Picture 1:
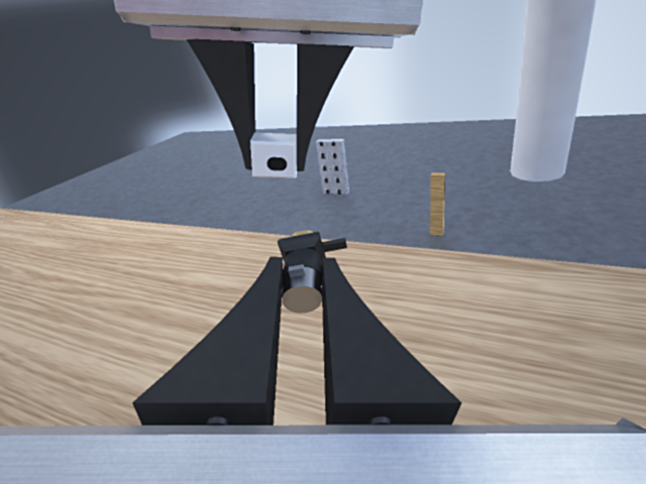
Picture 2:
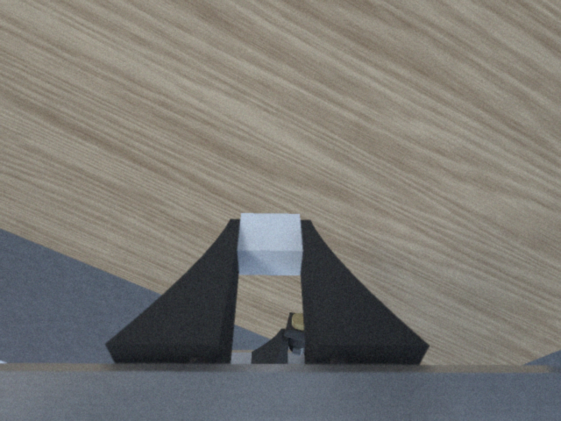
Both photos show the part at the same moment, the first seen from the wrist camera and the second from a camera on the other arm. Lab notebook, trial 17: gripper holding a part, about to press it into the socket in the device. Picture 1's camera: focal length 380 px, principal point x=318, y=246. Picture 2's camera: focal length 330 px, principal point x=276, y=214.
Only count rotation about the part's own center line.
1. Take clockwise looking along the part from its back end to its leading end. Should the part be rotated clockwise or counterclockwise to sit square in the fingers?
clockwise
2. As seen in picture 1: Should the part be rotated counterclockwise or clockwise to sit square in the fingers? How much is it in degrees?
14° clockwise
